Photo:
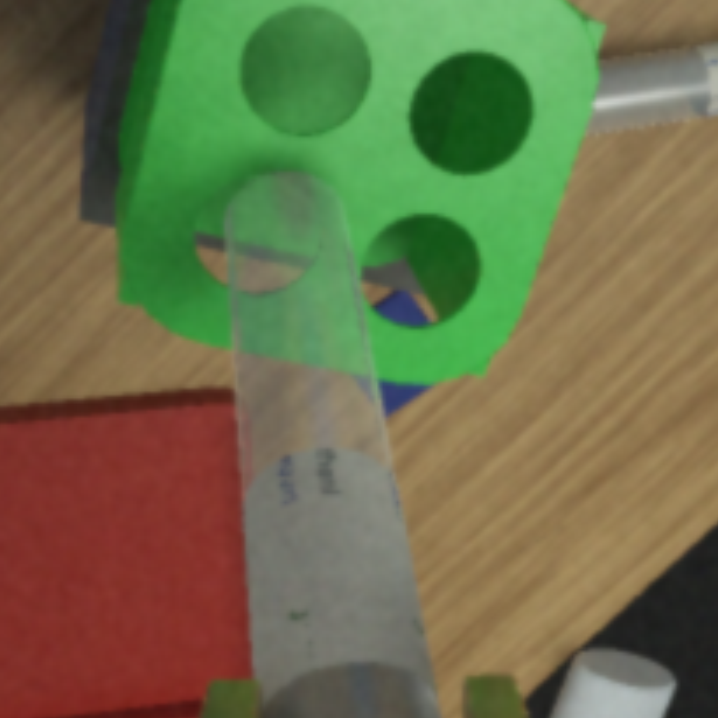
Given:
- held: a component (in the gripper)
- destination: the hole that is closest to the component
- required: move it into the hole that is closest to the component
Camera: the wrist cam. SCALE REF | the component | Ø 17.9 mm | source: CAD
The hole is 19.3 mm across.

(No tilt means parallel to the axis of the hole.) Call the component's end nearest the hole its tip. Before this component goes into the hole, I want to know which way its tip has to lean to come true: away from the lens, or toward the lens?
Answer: Away from the lens
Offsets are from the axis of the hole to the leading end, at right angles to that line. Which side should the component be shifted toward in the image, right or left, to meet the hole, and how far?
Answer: Left, 4.4 mm
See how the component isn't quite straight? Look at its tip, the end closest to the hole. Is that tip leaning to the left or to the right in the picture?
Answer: Right
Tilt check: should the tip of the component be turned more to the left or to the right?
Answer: left
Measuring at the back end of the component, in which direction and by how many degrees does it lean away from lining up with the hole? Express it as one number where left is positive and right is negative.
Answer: +6°
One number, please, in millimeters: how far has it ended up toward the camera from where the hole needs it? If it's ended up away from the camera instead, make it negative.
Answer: +2.4 mm
